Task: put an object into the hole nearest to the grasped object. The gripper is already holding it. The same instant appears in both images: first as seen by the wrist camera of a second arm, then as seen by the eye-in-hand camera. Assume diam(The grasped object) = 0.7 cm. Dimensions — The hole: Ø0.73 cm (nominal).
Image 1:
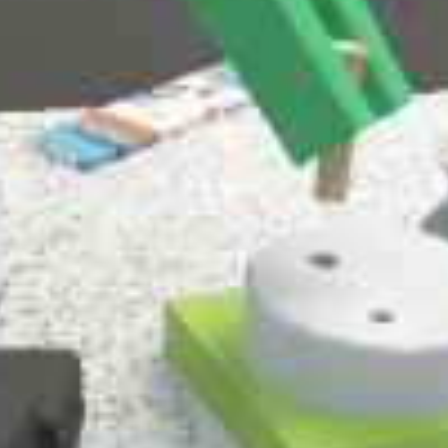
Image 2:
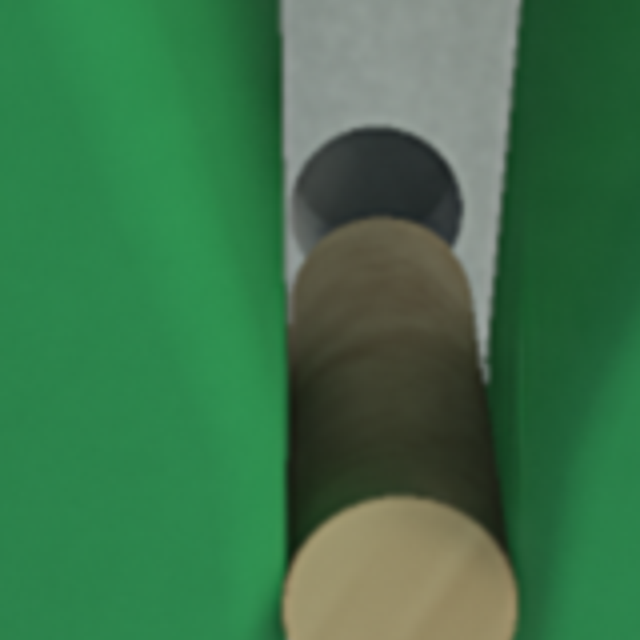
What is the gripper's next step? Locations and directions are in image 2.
It's lined up and straight, so guide it straight in.
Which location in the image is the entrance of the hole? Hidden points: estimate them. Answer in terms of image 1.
(323, 260)
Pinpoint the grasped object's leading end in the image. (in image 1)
(330, 197)
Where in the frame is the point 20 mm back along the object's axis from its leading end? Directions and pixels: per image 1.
(340, 108)
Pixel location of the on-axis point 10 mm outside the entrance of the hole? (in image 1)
(328, 218)
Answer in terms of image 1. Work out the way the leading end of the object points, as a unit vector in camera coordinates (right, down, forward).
[-0.11, 0.87, 0.49]
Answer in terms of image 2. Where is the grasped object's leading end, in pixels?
(381, 307)
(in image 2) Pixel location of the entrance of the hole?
(376, 211)
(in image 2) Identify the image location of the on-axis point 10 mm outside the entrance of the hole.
(380, 274)
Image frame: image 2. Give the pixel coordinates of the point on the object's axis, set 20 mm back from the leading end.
(391, 470)
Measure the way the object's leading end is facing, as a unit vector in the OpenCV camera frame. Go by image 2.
[0.01, -0.36, 0.93]
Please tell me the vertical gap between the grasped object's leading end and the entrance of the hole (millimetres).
15 mm
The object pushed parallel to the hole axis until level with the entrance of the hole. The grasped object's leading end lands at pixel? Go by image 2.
(375, 211)
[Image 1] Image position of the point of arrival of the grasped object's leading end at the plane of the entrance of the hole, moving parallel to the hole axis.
(323, 260)
